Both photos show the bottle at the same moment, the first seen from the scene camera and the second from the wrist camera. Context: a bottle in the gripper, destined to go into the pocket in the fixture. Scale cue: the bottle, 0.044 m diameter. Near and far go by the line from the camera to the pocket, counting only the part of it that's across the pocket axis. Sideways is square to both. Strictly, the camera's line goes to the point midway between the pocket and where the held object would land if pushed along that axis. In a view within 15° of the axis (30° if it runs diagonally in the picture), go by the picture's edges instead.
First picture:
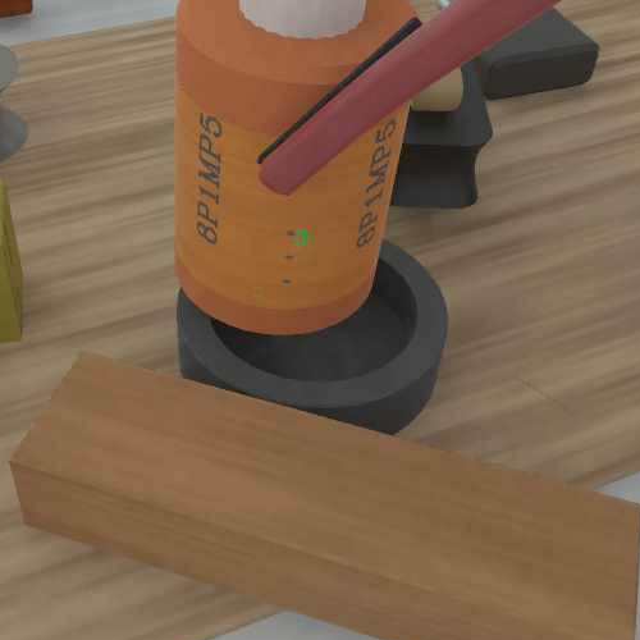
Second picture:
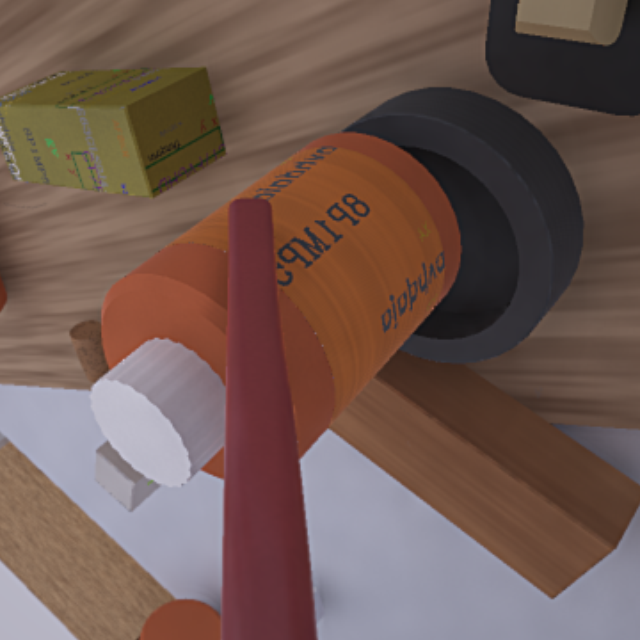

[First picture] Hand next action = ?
Tilt the bottle's rear end 2.3° left, pivoting on its leading end. Move the bottle 9 mm right and 5 mm towards the camera. Then guide it straight in.
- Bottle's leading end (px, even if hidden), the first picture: (273, 270)
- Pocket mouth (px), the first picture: (312, 304)
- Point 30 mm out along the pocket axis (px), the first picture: (322, 194)
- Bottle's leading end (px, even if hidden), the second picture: (369, 226)
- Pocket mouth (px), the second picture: (415, 248)
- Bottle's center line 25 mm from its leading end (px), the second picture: (305, 284)
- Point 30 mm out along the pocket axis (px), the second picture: (338, 317)
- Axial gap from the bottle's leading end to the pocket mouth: 5 mm
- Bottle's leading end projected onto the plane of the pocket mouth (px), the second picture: (381, 216)
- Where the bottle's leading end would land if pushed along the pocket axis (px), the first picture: (272, 287)
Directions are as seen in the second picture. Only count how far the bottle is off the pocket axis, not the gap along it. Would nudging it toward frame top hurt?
Yes
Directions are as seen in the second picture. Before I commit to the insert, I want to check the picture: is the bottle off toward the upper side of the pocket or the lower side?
It's off toward the upper side in the picture.
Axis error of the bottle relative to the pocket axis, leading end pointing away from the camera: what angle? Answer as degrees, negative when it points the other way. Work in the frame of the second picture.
0.9
